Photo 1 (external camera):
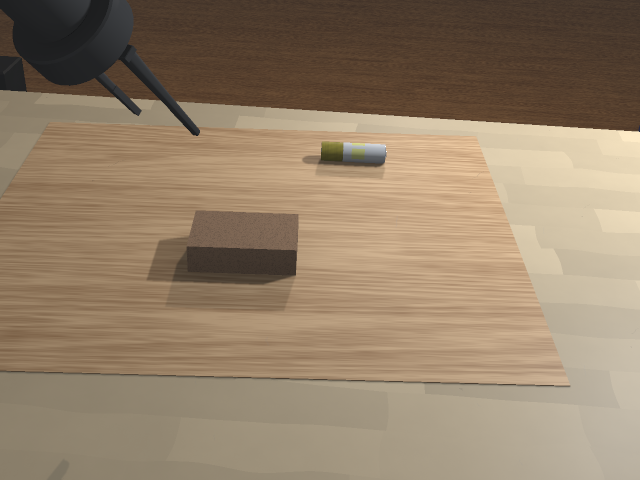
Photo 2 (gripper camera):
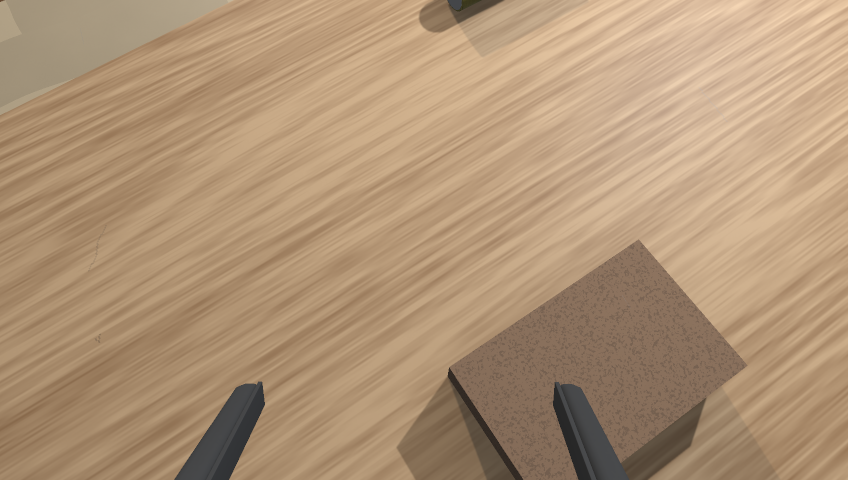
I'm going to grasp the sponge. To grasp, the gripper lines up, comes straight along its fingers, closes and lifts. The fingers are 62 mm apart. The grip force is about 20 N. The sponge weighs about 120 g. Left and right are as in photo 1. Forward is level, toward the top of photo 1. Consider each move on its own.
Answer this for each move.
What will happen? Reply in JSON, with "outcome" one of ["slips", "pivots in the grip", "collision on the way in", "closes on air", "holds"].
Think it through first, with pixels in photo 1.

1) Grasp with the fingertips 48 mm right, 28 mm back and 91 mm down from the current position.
Open fingertips: [195, 222] and [250, 244]
Their height above the table: 26 mm
Way in: a finger hits the sponge at [247, 246].
Answer: {"outcome": "collision on the way in"}

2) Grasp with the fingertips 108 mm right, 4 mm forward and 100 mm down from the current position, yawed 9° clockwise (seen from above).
Open fingertips: [268, 213] and [316, 238]
Their height above the table: 17 mm
Way in: clear.
The fingers overlap it by 15 mm from their tips.
They meet a corner or a slope.
That's too steep for friction to hold.
Answer: {"outcome": "slips"}
